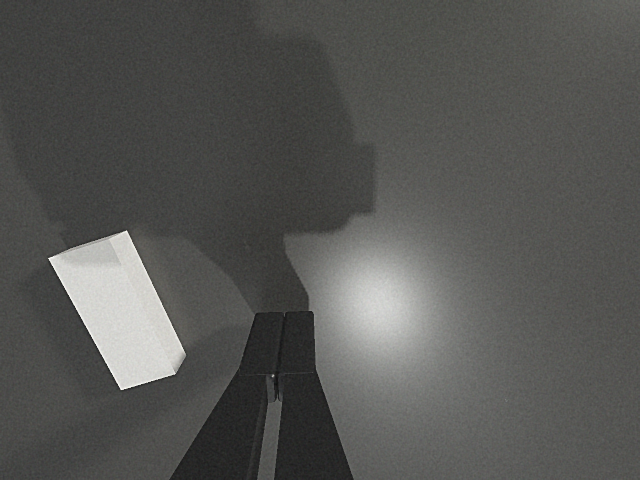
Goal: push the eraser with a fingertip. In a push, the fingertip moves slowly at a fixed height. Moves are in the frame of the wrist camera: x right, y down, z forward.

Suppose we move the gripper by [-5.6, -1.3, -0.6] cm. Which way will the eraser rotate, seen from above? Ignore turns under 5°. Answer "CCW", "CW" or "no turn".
CCW

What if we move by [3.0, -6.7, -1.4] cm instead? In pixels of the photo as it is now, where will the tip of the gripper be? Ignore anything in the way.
[373, 128]

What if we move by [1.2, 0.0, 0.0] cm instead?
[317, 322]
